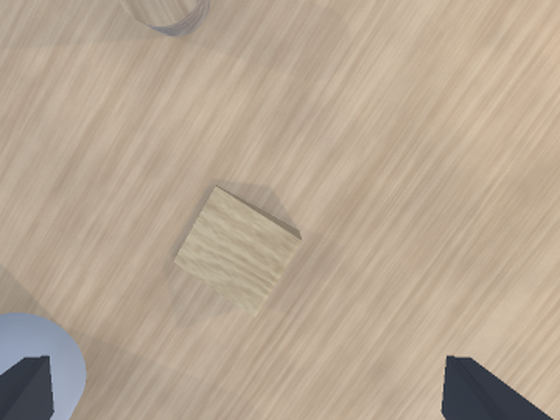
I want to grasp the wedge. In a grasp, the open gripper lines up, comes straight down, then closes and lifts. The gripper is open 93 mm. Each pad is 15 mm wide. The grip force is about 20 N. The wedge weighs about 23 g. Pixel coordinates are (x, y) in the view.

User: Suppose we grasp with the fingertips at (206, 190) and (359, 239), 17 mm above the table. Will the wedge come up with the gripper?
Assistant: No.
